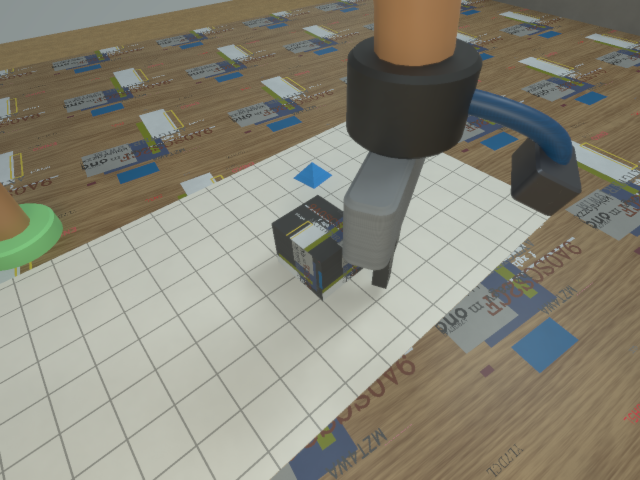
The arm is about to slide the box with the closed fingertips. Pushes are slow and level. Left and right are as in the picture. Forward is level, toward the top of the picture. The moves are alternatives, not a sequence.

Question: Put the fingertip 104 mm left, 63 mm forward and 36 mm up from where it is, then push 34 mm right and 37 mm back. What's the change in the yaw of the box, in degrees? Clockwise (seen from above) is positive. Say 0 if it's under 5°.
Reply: -27

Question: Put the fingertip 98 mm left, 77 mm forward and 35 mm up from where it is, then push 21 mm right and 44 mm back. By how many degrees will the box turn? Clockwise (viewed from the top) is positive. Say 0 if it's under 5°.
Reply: -24

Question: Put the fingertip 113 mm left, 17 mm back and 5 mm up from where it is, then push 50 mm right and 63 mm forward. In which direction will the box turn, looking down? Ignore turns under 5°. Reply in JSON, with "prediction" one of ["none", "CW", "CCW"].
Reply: {"prediction": "CW"}

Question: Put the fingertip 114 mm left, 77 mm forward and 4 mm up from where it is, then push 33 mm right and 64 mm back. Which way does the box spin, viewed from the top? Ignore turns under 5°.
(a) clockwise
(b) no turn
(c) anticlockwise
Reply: c

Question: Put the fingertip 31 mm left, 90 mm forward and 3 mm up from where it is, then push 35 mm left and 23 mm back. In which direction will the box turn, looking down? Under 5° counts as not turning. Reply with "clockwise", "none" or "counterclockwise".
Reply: counterclockwise

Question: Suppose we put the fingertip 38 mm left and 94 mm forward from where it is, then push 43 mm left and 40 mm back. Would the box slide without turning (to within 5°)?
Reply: No
